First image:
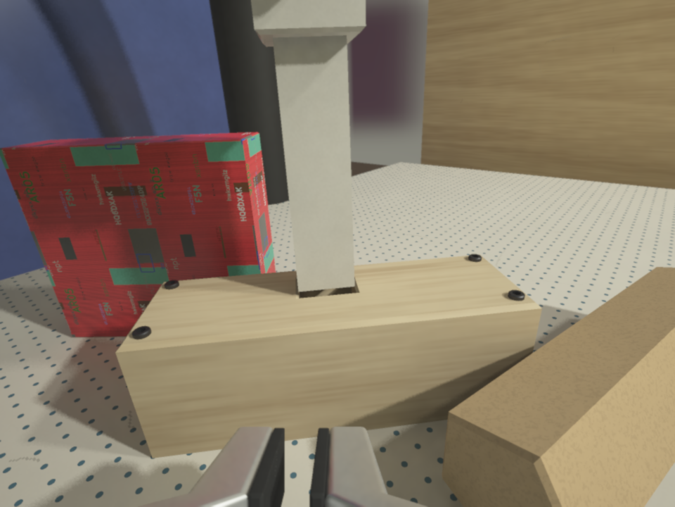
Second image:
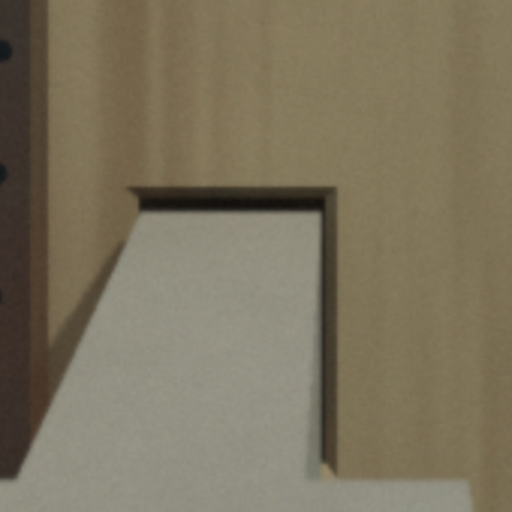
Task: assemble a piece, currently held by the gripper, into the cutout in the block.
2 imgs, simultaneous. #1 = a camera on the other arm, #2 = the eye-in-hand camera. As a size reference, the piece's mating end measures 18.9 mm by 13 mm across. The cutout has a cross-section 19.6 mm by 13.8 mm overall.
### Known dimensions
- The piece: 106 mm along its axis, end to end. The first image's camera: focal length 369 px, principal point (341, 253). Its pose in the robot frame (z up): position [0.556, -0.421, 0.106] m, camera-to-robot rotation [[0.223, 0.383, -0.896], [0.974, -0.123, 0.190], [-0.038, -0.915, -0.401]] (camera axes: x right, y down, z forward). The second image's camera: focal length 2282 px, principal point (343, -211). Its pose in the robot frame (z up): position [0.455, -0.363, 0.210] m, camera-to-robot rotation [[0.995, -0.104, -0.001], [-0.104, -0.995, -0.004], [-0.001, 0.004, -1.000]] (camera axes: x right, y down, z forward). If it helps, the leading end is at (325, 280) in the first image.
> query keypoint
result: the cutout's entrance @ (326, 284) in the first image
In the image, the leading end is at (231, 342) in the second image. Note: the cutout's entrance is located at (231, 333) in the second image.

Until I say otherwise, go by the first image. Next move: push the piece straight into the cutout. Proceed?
Yes. It's lined up and straight, so push it straight in.
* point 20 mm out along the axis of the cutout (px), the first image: (322, 231)
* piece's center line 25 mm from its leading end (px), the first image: (320, 211)
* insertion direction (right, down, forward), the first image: [0.04, 0.92, 0.40]
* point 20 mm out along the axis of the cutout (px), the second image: (215, 408)
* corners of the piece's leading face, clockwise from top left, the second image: (140, 212), (321, 212), (321, 473), (141, 473)
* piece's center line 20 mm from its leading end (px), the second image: (215, 421)
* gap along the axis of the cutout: 1.9 mm
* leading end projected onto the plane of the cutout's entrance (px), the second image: (232, 336)
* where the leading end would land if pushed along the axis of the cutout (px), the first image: (325, 284)
